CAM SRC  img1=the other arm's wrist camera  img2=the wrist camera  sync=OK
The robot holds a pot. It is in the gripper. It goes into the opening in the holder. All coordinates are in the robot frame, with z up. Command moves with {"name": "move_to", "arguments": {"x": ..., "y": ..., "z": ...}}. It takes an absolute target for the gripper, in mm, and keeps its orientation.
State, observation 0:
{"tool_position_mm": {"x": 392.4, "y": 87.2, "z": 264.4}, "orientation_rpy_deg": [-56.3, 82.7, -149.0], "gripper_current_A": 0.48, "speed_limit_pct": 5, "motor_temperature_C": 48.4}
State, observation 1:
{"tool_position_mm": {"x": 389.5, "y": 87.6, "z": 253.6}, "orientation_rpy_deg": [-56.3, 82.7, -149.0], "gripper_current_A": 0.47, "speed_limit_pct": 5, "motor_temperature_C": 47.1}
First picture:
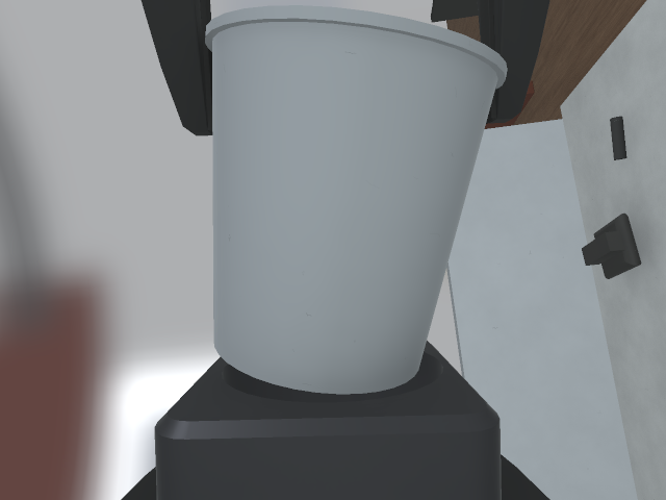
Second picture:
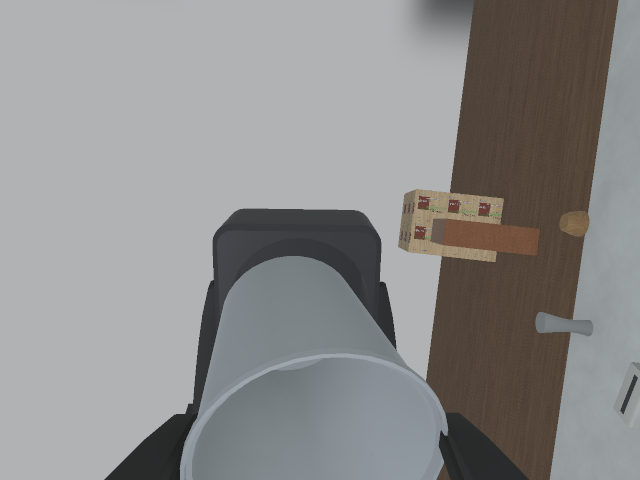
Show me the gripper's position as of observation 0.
{"x": 392.4, "y": 87.2, "z": 264.4}
